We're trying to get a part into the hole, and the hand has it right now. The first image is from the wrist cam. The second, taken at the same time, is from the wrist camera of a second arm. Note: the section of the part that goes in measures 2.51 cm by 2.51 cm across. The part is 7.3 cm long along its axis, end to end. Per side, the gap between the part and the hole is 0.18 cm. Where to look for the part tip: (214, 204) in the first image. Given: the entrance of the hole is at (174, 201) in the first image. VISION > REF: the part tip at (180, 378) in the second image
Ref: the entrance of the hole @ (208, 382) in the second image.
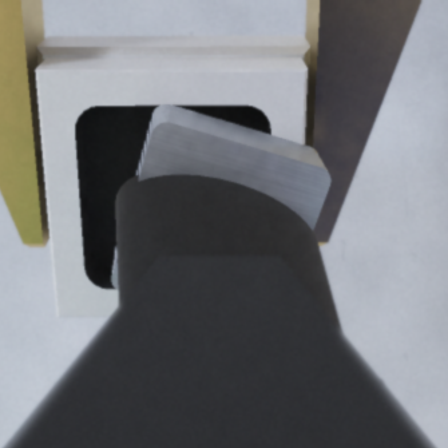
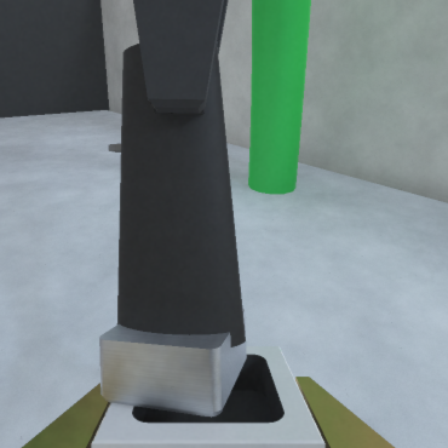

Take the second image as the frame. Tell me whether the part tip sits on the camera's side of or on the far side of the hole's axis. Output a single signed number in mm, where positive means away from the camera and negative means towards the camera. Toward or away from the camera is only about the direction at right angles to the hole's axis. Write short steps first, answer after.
The second image: tip at (180, 378), hole at (208, 382)
The first image: tip at (214, 204), hole at (174, 201)
Let g be the gap along the axis, d the offset away from the second image's camera, and s the offset to the right in the second image
s ≈ -6.0 mm
In the second image it looks 0.7 mm out along the axis: 0.89 g + 0.45 d + 0.02 s = 0.7
In the first image it looks -0.2 mm out along the axis: 0.3 g + 0.94 d + 0.14 s = -0.2
Solving: g = 0.7 mm, d = 0.5 mm
Answer: 0.5

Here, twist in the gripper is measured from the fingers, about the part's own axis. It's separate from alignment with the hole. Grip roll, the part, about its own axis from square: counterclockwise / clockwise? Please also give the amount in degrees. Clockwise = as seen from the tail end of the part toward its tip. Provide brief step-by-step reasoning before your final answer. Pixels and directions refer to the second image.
Across its tip, its midline runs from (131, 373) to (233, 384)
Square in the fingers, that would run from (125, 380) to (235, 376)
So it's rolled about 17° clockwise
Answer: 17° clockwise

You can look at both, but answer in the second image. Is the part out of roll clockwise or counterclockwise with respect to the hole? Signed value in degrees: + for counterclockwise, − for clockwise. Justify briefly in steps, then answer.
Across its tip, its midline runs from (131, 373) to (233, 384)
Matched to the hole, that would run from (125, 380) to (235, 376)
So it's rolled about 17° clockwise
Answer: -17

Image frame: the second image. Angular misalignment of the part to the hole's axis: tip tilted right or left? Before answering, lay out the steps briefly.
Tip at (180, 378)
50 mm back along its center line: (172, 149)
If it were straight, that would be at (180, 149)
The difference has a component of 8.5 px left
At about 4.55 px/mm, that's 8.5 / 4.55 = 1.9 mm
Its tail end leans asin(1.9 / 50) = 2° that way, so its tip points right
Answer: Right
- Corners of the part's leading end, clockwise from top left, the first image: (159, 104), (316, 151), (264, 294), (117, 254)
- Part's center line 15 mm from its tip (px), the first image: (220, 238)
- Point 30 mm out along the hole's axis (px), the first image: (167, 275)
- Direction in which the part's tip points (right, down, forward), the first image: [-0.05, -0.45, 0.89]
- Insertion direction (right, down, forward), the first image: [-0.02, -0.44, 0.90]
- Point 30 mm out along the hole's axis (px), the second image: (208, 243)
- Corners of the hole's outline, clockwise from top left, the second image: (152, 353), (264, 353), (288, 423), (128, 423)
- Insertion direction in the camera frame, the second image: [0.00, 1.00, -0.02]
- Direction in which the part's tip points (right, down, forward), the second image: [0.04, 1.00, -0.03]
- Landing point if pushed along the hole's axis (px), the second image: (180, 381)
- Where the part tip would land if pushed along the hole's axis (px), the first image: (214, 202)
